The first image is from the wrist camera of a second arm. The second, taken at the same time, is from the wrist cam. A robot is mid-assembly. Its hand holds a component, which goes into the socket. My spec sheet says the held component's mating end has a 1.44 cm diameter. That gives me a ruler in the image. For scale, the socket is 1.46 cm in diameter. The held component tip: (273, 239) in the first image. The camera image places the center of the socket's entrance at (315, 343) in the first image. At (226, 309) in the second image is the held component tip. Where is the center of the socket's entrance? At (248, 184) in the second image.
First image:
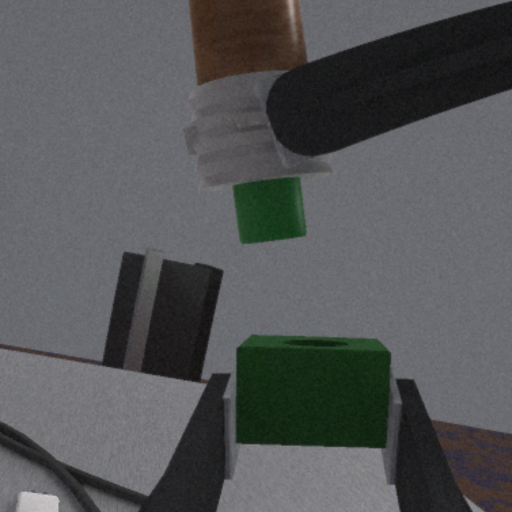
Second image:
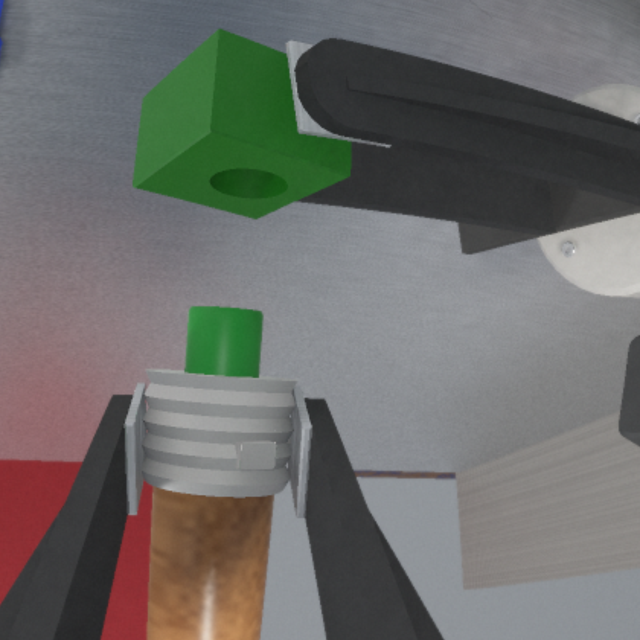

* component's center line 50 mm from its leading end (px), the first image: (245, 15)
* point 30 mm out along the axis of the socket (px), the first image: (319, 206)
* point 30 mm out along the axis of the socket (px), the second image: (237, 340)
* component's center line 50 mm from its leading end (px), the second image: (208, 563)
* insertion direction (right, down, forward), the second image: [0.08, -1.00, 0.06]
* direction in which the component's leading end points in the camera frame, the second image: [0.07, -0.99, -0.11]
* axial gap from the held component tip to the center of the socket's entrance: 22 mm
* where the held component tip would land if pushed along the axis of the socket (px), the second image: (234, 201)
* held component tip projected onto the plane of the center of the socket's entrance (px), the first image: (270, 342)

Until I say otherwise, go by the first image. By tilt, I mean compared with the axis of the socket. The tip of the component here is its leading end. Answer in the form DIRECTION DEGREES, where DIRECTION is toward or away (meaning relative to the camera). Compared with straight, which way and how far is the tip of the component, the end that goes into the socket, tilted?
away 5

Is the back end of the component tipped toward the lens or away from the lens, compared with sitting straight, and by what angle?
Toward the lens, 5°

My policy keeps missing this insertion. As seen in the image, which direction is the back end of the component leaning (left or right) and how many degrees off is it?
Left, 9 degrees

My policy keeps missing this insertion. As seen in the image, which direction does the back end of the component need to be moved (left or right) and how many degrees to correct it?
Right, 9 degrees

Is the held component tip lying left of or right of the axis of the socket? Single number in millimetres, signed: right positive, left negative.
-10

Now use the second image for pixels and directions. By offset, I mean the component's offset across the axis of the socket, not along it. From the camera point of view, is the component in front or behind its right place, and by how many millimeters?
Behind, 10 mm

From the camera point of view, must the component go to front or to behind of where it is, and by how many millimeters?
To front, 10 mm
